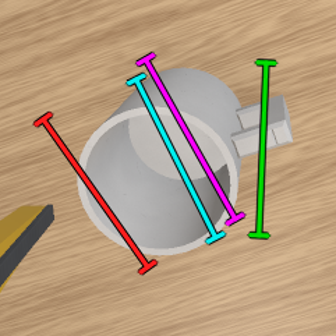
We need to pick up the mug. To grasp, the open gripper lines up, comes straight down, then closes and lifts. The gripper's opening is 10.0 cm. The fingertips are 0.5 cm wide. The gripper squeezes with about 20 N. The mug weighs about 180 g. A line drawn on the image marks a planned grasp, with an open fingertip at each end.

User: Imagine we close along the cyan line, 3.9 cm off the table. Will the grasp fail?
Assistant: No.
